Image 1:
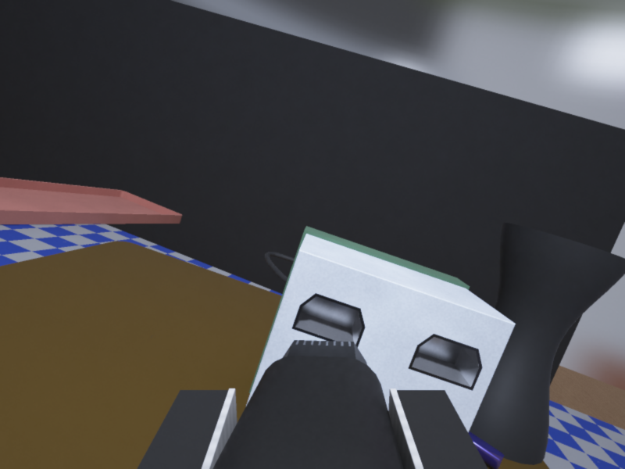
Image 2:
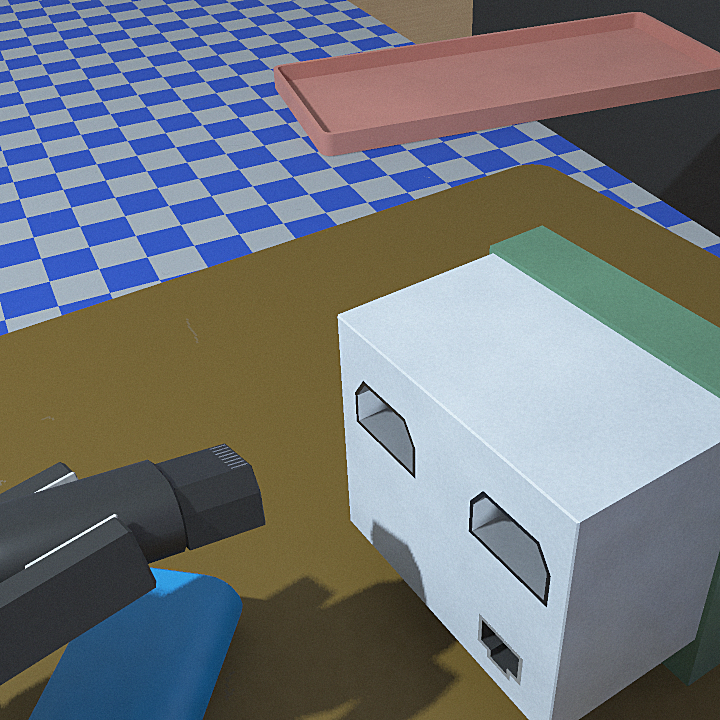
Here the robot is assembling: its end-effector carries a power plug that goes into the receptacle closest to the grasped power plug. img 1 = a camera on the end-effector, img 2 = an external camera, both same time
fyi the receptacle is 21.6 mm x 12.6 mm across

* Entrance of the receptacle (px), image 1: (331, 320)
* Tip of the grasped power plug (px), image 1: (323, 364)
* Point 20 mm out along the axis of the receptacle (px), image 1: (332, 345)
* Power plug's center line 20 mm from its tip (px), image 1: (319, 401)
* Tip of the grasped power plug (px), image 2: (242, 480)
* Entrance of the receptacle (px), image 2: (384, 424)
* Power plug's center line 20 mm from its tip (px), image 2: (150, 509)
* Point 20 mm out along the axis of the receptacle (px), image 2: (307, 460)
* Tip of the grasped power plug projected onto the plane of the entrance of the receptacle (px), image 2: (377, 418)
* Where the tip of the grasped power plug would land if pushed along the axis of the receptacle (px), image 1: (324, 317)
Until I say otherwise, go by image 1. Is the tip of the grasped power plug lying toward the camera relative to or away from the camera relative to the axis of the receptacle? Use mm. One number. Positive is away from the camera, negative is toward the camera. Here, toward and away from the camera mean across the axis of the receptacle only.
-1.0
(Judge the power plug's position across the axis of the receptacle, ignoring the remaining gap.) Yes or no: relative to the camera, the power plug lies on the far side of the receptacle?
No
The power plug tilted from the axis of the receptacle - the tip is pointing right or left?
Right
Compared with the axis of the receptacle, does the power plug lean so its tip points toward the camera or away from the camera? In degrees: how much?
7° away
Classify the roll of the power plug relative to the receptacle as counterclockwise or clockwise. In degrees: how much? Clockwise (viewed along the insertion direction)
19° counterclockwise
